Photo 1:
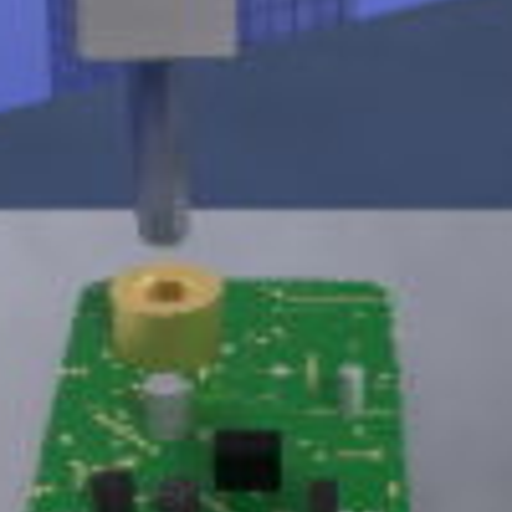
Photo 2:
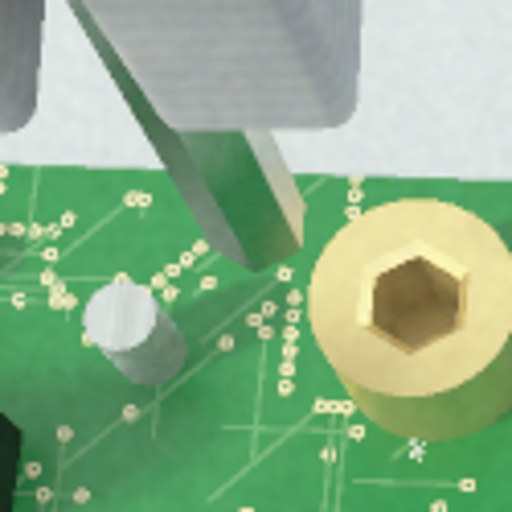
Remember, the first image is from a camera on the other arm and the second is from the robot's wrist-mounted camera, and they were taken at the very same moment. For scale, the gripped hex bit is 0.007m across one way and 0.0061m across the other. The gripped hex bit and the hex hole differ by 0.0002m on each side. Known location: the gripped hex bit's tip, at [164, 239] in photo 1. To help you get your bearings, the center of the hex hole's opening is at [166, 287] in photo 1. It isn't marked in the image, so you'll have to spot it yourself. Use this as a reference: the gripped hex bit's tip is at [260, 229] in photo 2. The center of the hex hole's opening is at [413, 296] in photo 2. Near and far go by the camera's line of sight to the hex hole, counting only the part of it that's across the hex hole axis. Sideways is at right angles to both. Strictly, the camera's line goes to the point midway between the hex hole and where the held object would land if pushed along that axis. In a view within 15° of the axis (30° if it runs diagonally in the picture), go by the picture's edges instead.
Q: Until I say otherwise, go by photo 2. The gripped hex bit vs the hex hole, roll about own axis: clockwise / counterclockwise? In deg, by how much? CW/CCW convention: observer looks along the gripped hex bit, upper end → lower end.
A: counterclockwise, 3°
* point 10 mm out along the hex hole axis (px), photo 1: [163, 224]
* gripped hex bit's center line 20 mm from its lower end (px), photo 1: [155, 101]
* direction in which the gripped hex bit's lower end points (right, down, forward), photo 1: [0.04, 0.92, 0.38]
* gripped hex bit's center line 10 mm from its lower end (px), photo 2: [220, 153]
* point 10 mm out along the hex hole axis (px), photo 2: [385, 235]
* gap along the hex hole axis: 11.6 mm
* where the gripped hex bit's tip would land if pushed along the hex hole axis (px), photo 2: [304, 301]
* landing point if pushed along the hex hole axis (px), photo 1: [167, 315]
